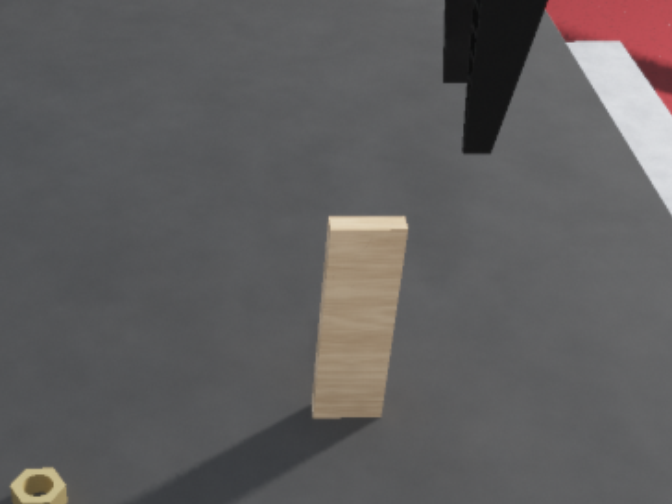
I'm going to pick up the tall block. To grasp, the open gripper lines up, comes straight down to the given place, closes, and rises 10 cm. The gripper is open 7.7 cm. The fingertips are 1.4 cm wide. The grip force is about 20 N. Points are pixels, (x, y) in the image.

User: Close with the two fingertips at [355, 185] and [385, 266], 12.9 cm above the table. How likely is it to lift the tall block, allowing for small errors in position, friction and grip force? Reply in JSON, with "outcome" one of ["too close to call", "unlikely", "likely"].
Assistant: {"outcome": "too close to call"}
